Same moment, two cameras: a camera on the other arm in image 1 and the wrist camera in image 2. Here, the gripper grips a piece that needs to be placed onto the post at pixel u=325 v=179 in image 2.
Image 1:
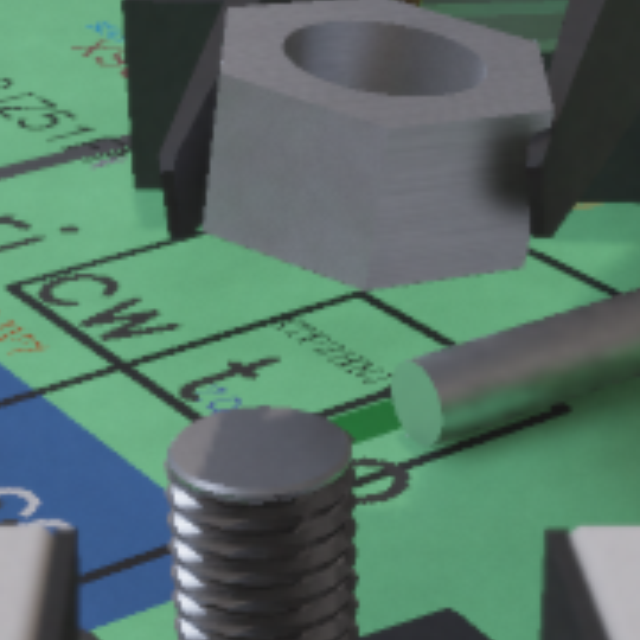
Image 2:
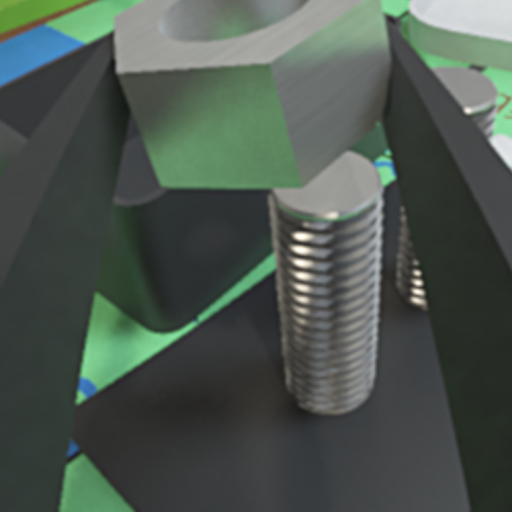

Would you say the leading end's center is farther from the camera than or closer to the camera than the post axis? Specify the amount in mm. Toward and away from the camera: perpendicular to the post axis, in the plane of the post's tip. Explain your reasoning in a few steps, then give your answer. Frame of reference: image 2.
Image 2: leading end at (266, 114), post at (325, 179)
Image 1: leading end at (361, 213), post at (259, 446)
Let g be the gap along the axis, d the offset away from image 2's camera, and s the offset to the right in image 2
s ≈ -10.1 mm
In image 2 it looks 11.1 mm out along the axis: 0.79 g + 0.61 d + 0.03 s = 11.1
In image 1 it looks 28.0 mm out along the axis: 0.88 g - 0.45 d + 0.13 s = 28.0
Solving: g = 25.8 mm, d = -14.7 mm
Answer: closer, 14.7 mm

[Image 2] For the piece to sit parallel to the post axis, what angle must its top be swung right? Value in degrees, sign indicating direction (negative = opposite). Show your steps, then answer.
Leading end at (266, 114)
20 mm back along its center line: (236, 5)
If it were straight, that would be at (256, 2)
The difference has a component of 20.2 px left
At about 6.55 px/mm, that's 20.2 / 6.55 = 3.1 mm
Its top leans asin(3.1 / 20) = 9° that way, so its leading end points right
Answer: 9

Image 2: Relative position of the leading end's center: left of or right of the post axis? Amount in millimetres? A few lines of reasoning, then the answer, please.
Leading end at (266, 114), post at (325, 179)
Gap along the axis ≈ 25.8 mm
Pushed straight on, it lands at (276, 230)
Its miss has a component of 51.7 px left
Scale that way ≈ 5.12 px/mm
Offset = 51.7 / 5.12 = 10.1 mm
Answer: left, 10.1 mm

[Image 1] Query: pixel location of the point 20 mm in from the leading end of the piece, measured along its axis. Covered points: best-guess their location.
(384, 60)

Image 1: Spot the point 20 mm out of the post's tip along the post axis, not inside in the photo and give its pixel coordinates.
(252, 298)

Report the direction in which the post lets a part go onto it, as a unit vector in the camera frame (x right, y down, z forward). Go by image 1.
[0.05, 0.89, 0.45]

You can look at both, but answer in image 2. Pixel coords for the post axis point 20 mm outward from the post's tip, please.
(322, 95)

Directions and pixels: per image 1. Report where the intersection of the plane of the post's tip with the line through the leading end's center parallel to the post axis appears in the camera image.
(365, 400)
